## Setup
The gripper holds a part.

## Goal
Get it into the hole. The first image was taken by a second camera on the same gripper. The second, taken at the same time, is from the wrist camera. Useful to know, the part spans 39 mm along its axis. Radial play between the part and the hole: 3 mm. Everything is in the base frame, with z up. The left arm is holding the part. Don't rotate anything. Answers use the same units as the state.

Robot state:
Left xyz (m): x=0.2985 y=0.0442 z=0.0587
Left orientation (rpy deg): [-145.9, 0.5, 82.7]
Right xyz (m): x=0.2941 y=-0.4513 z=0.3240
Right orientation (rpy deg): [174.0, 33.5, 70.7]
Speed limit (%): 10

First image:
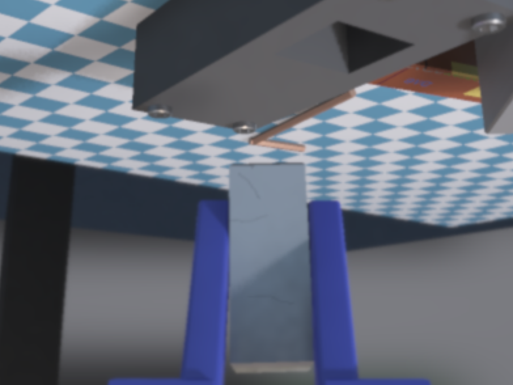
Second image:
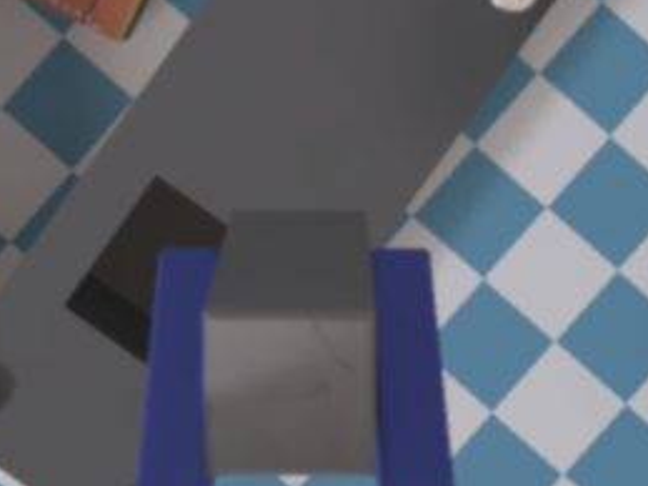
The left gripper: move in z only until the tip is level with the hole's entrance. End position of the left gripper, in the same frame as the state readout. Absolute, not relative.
x=0.2985 y=0.0442 z=0.0336
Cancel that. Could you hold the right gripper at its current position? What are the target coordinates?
x=0.2941 y=-0.4513 z=0.3240
